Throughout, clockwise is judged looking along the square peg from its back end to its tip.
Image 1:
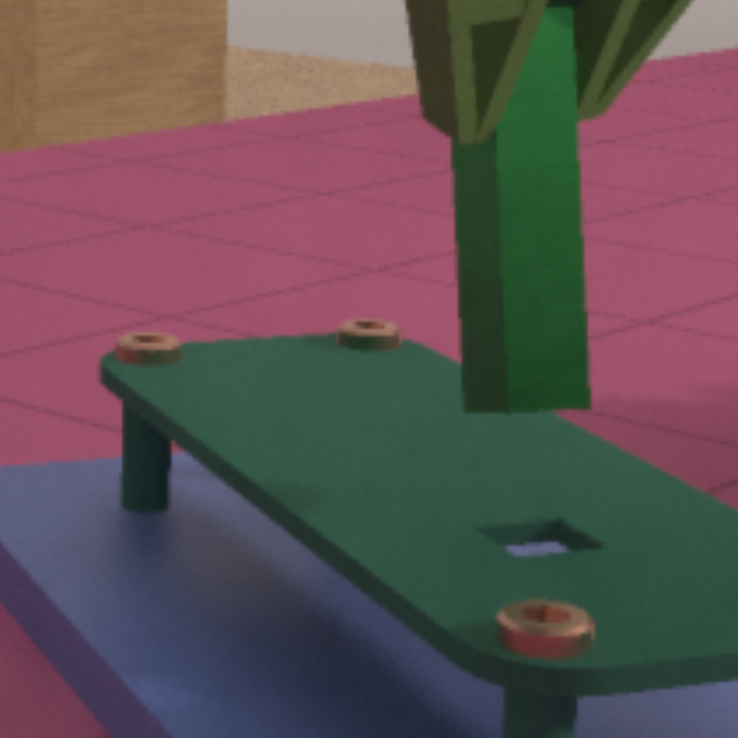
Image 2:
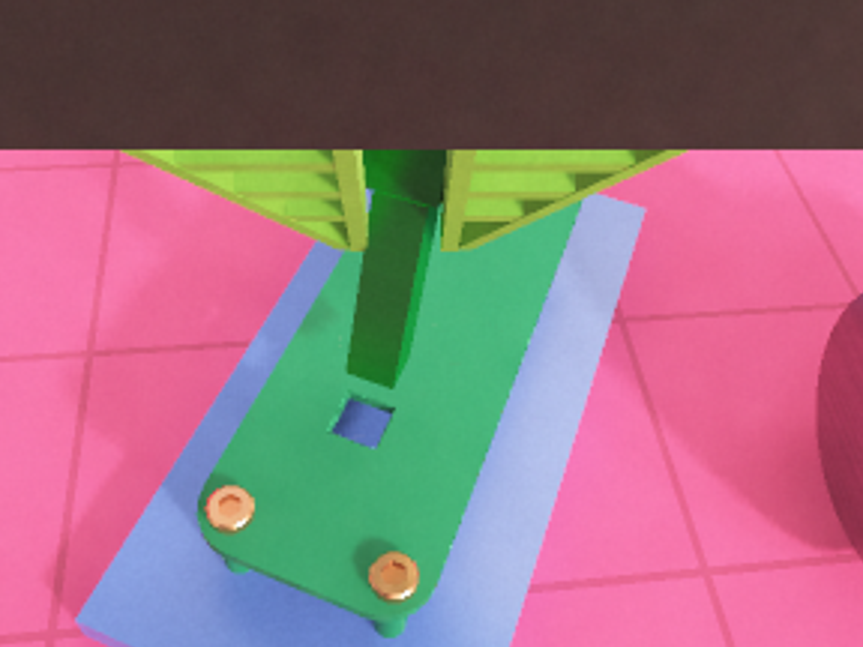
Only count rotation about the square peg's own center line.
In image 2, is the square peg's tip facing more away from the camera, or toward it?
Away

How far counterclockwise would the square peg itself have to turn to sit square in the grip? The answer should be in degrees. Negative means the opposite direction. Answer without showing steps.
19

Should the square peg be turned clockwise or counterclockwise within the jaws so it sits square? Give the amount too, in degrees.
Counterclockwise, 19°
